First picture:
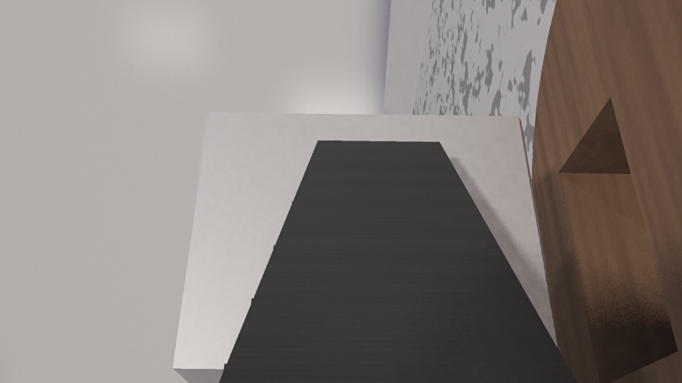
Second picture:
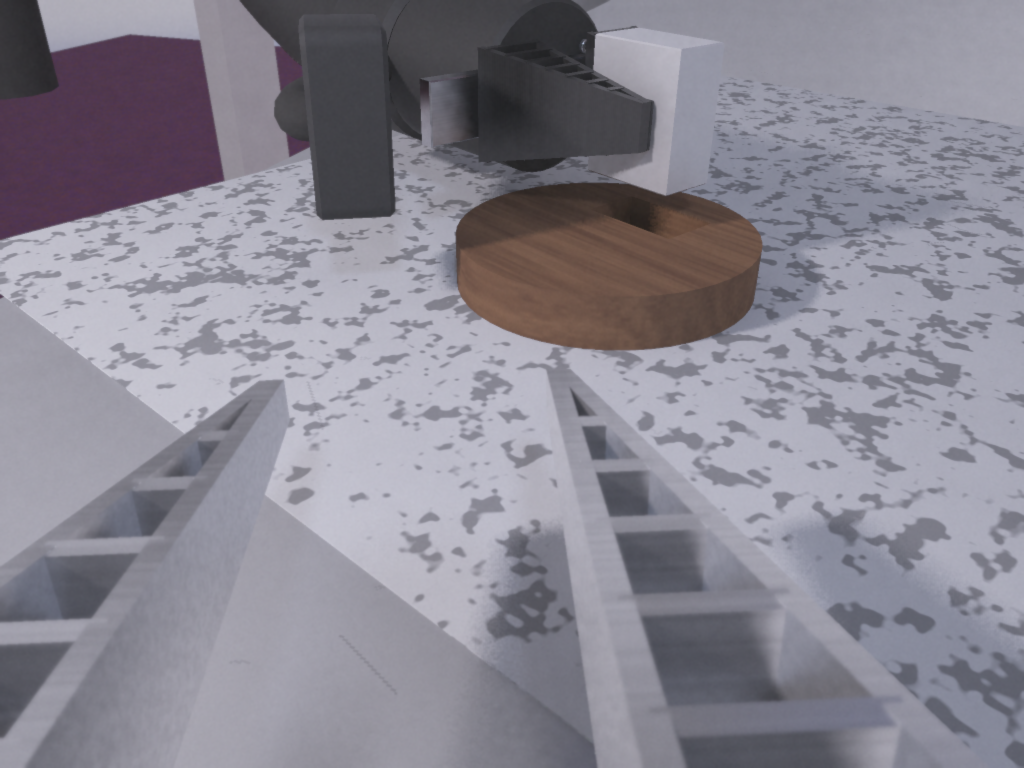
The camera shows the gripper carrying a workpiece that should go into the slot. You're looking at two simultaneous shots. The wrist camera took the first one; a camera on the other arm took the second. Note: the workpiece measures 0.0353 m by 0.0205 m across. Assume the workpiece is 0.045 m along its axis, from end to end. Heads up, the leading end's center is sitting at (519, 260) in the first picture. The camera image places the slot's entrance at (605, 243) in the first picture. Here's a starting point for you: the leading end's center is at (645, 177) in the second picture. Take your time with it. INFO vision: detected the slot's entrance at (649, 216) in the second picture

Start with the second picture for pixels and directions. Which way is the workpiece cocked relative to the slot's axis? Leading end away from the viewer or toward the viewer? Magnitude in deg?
Toward, 1°
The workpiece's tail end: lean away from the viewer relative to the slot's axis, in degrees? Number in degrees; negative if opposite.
1
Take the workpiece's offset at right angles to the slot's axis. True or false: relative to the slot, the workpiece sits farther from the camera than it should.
True
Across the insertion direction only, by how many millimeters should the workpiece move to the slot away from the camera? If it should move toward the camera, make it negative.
-1.9 mm
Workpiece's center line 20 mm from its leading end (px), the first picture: (378, 258)
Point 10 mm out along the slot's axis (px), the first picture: (536, 241)
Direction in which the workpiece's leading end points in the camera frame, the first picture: [1.00, 0.01, 0.01]
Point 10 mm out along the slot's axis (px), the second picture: (651, 188)
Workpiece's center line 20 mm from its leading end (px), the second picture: (651, 117)
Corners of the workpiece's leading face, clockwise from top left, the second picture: (589, 170), (628, 160), (704, 184), (665, 196)
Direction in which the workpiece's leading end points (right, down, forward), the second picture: [-0.01, 0.86, 0.51]
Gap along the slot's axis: 13.0 mm
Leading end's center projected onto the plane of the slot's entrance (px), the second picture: (642, 214)
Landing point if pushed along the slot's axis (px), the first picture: (609, 261)
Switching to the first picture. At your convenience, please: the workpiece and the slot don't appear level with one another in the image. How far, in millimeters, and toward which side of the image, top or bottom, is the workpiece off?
Toward the bottom, 2.7 mm
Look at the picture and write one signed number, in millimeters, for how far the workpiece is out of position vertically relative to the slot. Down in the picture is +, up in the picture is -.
+2.7 mm
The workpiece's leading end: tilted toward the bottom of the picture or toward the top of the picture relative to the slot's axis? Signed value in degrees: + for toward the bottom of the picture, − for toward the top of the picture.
0
